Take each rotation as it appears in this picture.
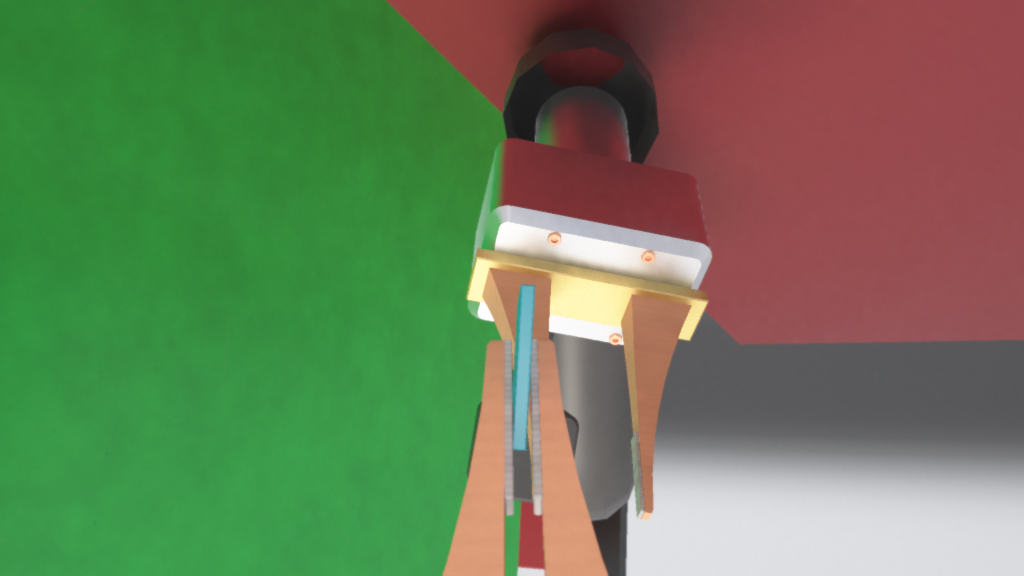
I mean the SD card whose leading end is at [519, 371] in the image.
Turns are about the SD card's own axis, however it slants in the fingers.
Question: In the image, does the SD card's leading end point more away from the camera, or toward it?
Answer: Away
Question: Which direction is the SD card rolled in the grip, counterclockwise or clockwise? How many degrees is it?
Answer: Clockwise, 4°
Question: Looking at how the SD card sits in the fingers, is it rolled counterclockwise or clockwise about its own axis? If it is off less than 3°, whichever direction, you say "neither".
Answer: Clockwise
